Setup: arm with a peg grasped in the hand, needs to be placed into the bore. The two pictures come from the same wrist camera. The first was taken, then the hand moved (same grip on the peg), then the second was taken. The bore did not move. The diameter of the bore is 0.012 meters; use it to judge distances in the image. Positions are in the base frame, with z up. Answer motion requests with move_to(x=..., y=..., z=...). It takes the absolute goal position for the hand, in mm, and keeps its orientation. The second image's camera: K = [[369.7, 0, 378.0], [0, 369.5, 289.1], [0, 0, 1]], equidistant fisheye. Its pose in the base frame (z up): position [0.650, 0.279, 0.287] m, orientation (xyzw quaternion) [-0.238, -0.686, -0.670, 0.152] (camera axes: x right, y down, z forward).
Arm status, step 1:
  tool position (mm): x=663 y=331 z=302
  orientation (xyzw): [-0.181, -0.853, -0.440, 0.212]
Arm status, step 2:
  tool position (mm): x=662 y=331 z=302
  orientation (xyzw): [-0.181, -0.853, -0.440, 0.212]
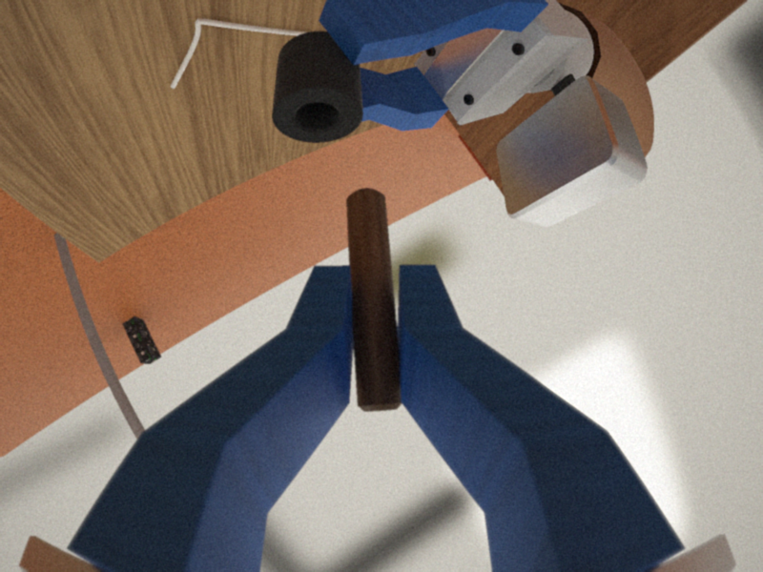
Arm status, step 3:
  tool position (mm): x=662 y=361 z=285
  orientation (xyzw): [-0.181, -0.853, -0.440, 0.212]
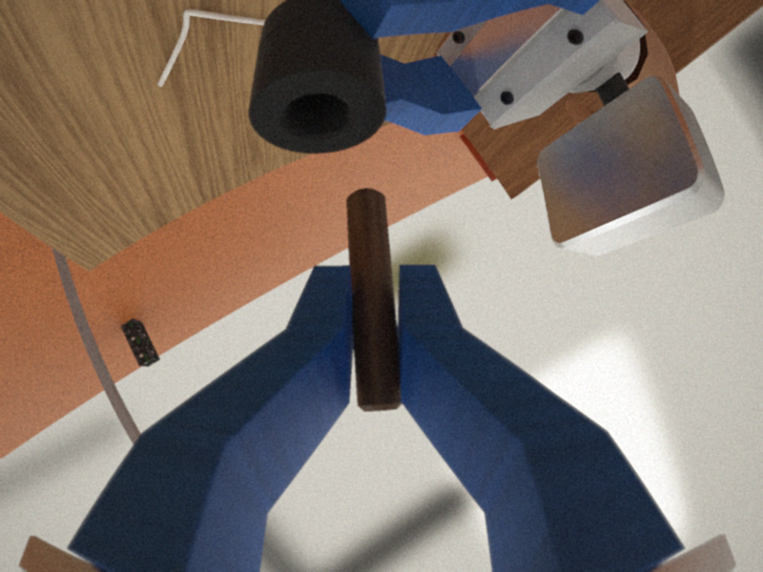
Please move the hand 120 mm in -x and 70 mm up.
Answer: move_to(x=542, y=361, z=355)

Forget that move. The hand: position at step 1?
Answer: x=663 y=331 z=302
